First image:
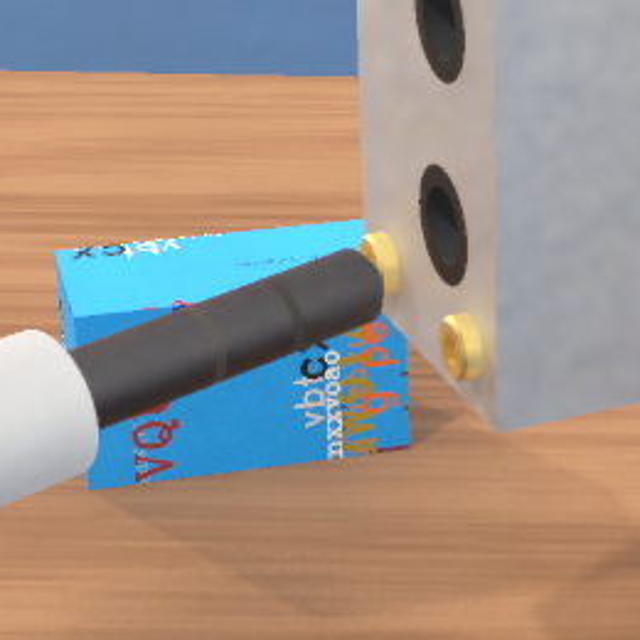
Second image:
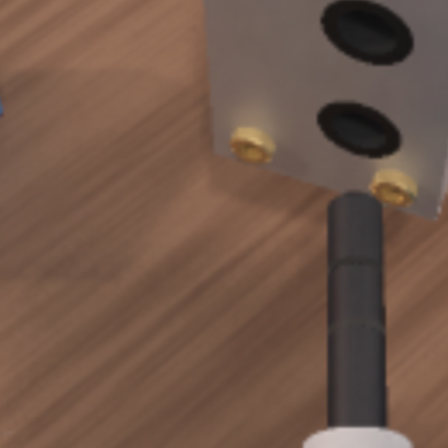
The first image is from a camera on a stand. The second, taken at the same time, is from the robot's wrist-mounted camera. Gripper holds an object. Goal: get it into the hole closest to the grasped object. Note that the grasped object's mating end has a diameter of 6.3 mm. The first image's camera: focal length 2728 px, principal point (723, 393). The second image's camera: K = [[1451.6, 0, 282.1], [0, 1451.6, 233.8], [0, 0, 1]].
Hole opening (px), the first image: (443, 225)
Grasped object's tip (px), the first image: (366, 282)
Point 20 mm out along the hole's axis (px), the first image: (208, 266)
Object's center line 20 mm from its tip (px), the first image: (163, 359)
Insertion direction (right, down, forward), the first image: [0.88, -0.19, 0.43]
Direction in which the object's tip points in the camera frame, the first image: [0.68, -0.32, 0.66]
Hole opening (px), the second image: (359, 130)
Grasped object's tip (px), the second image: (355, 201)
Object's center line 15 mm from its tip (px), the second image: (356, 318)
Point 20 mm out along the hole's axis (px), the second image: (300, 272)
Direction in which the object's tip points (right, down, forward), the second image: [0.02, -0.86, 0.51]
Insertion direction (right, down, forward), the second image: [0.34, -0.81, 0.48]
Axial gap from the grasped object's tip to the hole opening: 7.7 mm
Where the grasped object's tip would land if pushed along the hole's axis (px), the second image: (376, 149)
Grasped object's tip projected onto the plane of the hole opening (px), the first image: (454, 266)
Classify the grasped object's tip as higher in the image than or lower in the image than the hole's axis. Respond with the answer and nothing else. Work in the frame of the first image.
Lower
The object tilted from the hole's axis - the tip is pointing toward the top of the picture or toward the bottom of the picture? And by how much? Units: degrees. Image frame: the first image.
Up, 9°
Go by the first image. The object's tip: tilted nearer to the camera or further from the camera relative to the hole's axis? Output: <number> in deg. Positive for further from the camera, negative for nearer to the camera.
17
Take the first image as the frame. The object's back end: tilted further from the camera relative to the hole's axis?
No
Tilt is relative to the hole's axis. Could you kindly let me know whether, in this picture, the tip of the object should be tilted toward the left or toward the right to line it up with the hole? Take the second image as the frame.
The tip should be tilted toward the right.
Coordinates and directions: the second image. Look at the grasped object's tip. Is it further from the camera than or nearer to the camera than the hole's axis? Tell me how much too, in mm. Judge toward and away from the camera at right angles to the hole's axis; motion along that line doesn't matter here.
Further, 2.4 mm
